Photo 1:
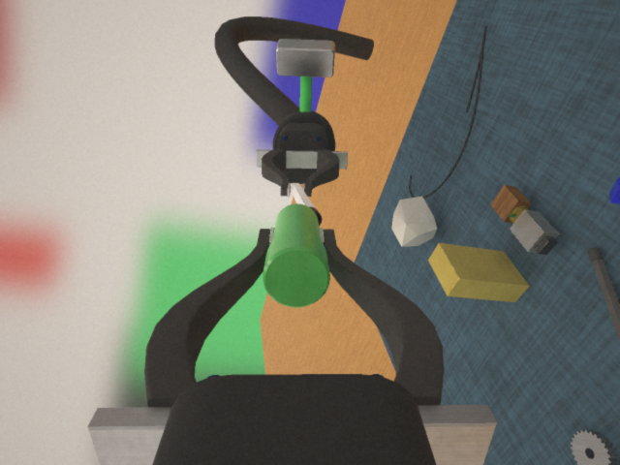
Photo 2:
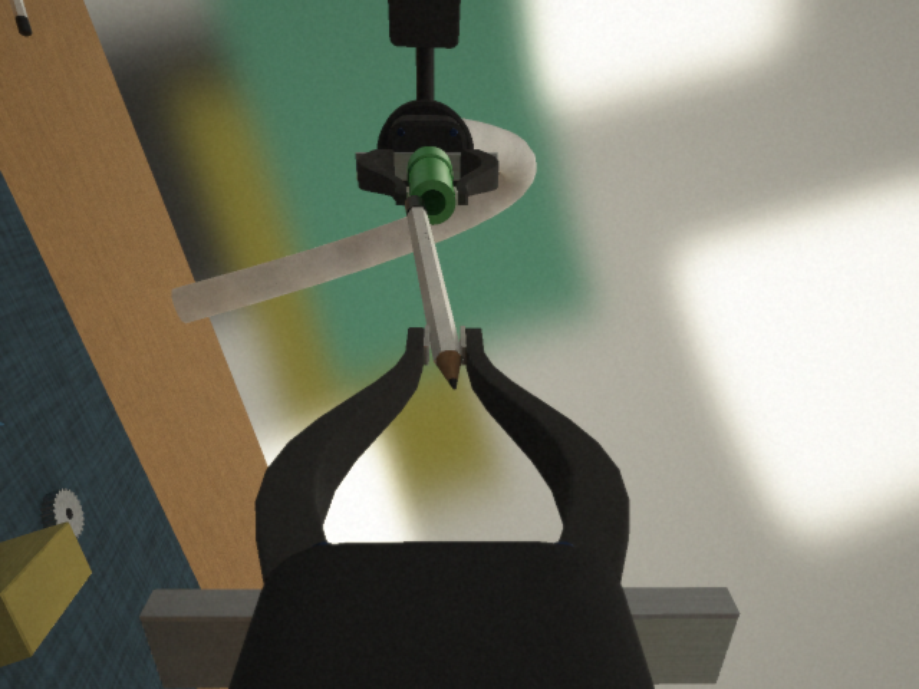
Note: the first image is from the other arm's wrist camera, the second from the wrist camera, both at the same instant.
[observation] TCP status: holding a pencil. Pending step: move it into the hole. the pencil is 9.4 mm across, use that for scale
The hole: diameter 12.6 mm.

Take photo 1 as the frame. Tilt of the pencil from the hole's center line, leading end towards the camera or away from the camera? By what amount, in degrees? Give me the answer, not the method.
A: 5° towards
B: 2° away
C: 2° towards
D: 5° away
A
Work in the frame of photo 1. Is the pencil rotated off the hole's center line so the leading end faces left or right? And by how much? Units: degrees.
5° right
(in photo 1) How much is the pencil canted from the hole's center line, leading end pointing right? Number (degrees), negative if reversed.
5
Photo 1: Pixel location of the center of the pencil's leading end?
(313, 220)
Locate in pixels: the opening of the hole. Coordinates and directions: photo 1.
(296, 224)
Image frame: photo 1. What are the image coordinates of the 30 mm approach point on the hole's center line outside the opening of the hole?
(297, 207)
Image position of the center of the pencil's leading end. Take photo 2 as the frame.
(414, 203)
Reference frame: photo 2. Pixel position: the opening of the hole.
(432, 202)
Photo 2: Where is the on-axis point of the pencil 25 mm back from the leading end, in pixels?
(419, 227)
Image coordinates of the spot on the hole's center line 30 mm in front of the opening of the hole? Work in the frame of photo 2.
(434, 224)
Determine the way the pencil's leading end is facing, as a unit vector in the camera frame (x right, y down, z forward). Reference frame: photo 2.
[-0.15, -0.59, 0.79]
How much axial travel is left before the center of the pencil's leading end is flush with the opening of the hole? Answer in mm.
4.3 mm
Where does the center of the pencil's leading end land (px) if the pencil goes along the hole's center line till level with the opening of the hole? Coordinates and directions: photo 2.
(414, 200)
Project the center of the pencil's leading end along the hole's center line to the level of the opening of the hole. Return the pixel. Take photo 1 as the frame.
(313, 222)
